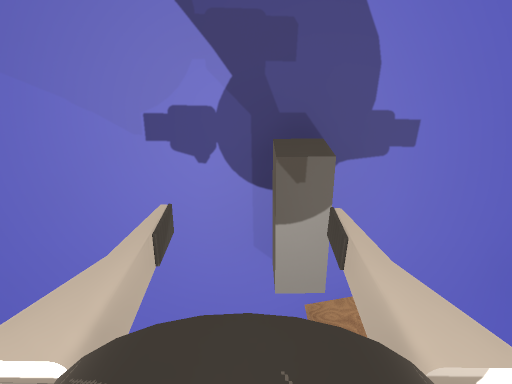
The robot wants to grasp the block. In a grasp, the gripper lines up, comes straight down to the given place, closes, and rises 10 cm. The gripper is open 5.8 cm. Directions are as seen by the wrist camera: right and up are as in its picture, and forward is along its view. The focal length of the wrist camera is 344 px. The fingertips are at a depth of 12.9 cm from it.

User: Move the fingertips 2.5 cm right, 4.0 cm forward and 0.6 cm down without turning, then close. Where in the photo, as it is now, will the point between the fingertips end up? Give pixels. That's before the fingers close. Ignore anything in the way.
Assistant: (303, 224)

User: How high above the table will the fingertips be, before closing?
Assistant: 2.1 cm

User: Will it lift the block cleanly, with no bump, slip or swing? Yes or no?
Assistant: Yes
